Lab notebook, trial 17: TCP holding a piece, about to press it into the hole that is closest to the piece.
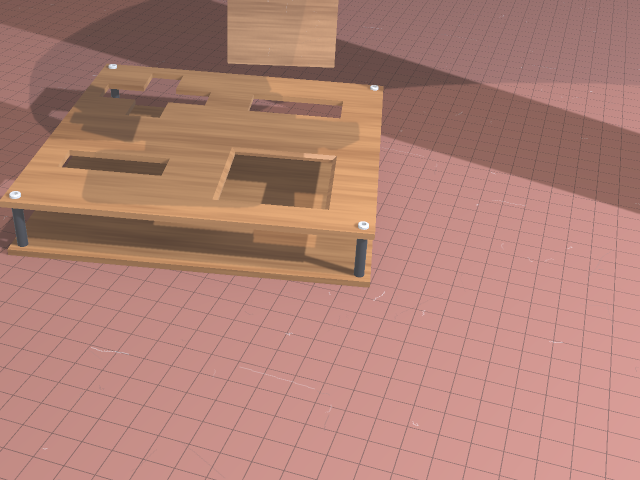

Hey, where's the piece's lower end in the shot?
(281, 46)
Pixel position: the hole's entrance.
(277, 176)
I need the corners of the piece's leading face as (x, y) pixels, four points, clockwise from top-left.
(234, 27), (330, 31), (334, 67), (227, 63)
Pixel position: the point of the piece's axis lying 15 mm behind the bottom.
(282, 14)
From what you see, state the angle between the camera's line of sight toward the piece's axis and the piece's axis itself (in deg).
69
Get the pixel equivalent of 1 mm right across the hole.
2.0
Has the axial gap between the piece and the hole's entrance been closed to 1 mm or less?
No
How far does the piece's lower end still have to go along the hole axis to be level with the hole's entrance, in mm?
64.9 mm
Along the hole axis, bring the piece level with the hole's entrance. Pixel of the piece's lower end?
(278, 171)
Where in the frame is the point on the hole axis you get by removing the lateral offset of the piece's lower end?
(281, 51)
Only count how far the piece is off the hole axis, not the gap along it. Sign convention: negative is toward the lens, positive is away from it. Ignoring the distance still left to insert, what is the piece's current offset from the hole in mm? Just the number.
5.7
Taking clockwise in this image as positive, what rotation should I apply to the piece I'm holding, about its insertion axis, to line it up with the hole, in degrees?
+6°
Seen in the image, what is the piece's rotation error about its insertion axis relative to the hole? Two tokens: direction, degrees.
anticlockwise 6
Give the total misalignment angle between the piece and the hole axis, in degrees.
0
